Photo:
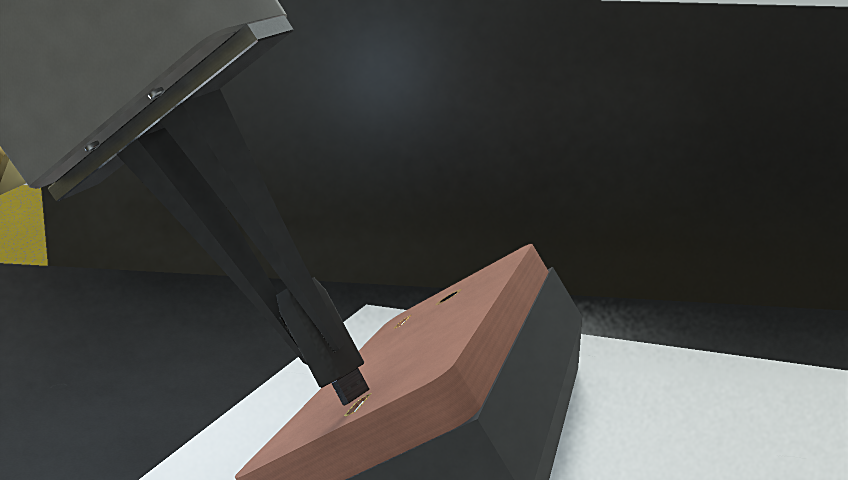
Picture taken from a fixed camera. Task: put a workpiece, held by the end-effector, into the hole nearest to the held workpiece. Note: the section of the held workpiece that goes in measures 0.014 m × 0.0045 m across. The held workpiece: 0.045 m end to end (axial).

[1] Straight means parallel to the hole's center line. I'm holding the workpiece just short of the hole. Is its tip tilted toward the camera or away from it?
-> Toward the camera.

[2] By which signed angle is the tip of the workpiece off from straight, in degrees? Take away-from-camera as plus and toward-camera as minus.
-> -6.5°

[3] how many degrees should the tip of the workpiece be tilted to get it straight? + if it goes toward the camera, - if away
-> -6.5°

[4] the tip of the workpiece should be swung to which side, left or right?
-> right

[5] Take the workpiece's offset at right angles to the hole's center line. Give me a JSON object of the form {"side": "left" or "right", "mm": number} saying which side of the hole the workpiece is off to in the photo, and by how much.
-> {"side": "right", "mm": 1}

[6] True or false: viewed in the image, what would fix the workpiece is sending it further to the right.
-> False
